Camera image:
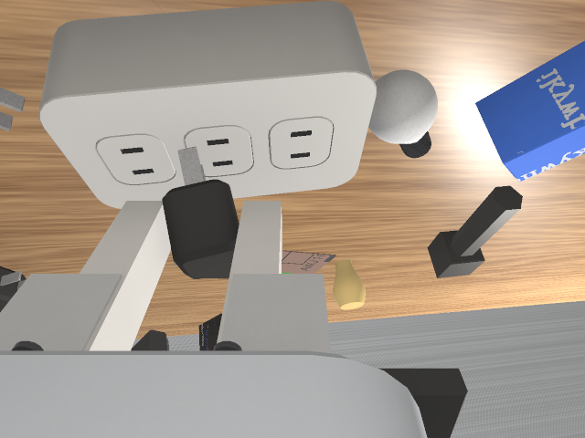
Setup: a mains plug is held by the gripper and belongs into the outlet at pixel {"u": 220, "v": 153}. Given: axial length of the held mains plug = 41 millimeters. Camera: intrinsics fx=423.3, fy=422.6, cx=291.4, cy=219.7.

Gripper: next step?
Tilt the mains plug's rear end 9.0° left and 6.5° to the near side, pivoting on its tip. Shift the mains plug 10.7 mm right and 1.7 mm to the far side. Then guide it straight in.
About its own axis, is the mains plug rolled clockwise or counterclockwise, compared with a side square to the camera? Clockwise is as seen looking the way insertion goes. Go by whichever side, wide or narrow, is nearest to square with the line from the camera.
Counterclockwise
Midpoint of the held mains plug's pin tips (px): (190, 158)
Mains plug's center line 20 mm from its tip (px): (201, 208)
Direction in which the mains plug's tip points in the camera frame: [-0.27, -0.90, 0.34]
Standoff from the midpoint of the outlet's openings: 3.3 mm
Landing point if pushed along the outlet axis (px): (190, 150)
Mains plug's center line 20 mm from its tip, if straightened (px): (191, 206)
